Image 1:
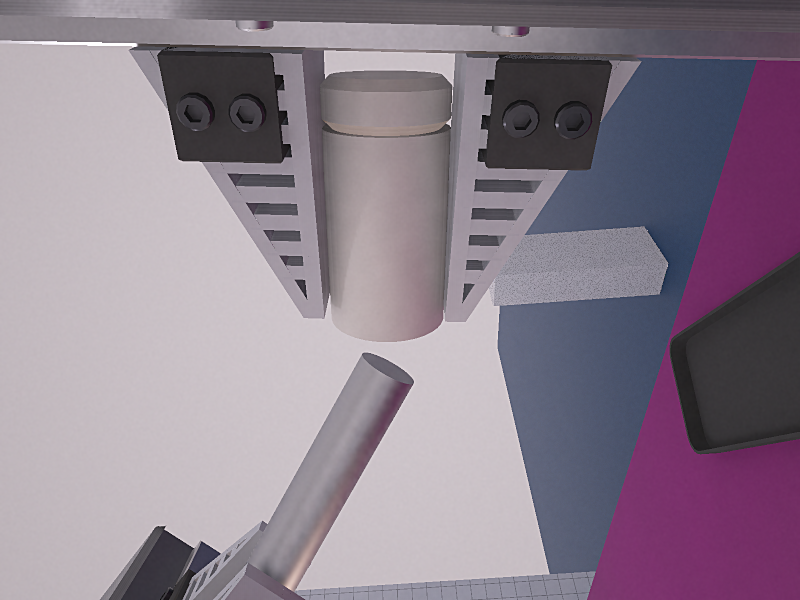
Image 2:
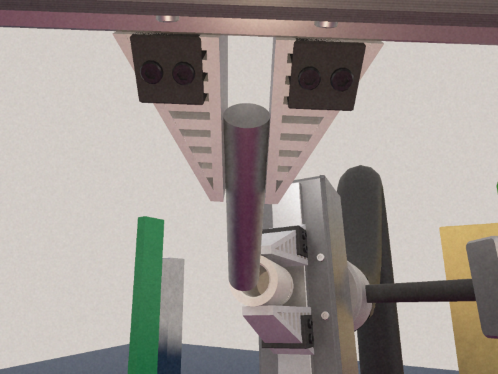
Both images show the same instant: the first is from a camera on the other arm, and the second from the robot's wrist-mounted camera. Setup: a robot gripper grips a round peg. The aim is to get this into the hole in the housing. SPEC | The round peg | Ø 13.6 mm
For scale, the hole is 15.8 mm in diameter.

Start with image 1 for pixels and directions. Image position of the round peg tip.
(388, 368)
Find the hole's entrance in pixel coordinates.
(387, 314)
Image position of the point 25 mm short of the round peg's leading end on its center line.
(337, 458)
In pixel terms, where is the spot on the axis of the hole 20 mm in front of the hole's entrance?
(388, 391)
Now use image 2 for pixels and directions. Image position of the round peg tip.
(243, 277)
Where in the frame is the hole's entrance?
(252, 279)
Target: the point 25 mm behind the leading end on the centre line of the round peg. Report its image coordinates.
(244, 242)
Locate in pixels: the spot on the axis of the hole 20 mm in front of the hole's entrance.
(240, 276)
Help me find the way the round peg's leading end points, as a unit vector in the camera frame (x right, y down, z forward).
[-0.02, 0.73, 0.68]
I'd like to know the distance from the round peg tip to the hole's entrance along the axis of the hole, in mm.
14.0 mm
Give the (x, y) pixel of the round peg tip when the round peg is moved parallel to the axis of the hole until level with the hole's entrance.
(251, 279)
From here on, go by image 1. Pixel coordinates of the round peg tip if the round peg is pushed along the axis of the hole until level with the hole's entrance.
(387, 313)
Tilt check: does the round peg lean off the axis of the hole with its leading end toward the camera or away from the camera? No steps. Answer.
Away
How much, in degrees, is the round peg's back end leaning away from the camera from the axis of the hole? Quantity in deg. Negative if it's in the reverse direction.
-16.4
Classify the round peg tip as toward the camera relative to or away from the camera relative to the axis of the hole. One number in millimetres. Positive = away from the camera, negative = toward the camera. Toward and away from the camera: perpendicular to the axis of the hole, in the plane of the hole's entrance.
0.5
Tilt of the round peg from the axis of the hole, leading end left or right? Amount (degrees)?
Right, 29.1 deg
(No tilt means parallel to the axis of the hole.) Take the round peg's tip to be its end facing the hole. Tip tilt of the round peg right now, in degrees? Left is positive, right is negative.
-29.1°
